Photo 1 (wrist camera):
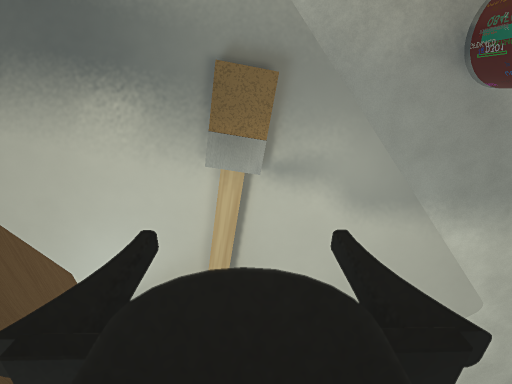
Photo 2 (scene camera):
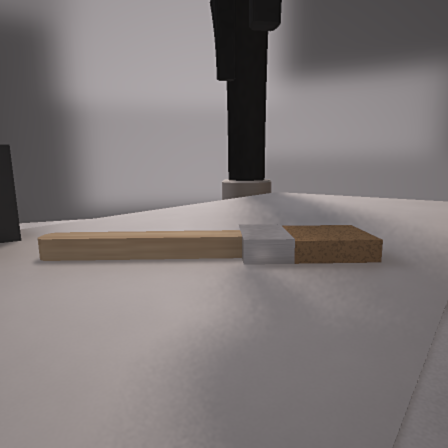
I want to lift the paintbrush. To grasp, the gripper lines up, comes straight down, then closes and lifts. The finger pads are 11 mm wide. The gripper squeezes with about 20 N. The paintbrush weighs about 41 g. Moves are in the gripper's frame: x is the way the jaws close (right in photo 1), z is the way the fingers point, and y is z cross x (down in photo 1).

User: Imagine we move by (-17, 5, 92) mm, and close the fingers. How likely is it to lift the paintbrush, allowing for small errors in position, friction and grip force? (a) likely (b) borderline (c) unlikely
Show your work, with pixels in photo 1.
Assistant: Open fingertips: (175, 177) and (272, 177)
Their height above the table: 8 mm
Way in: clear.
The fingers overlap it by 5 mm from their tips.
Width at the pads: 30 mm
Once gripped, the pads press on it head-on.
Weight: about 41 g
Center of mass: (232, 172), 4 mm horizontally from the middle of where it's gripped
The pads can hold that.
Answer: a

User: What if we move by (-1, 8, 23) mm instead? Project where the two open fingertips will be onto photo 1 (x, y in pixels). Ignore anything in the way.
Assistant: (172, 227) and (313, 227)

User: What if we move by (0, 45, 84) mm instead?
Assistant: (200, 228) and (292, 228)

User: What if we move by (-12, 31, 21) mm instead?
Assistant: (156, 268) and (291, 266)

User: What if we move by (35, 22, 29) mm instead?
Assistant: (242, 244) and (370, 243)
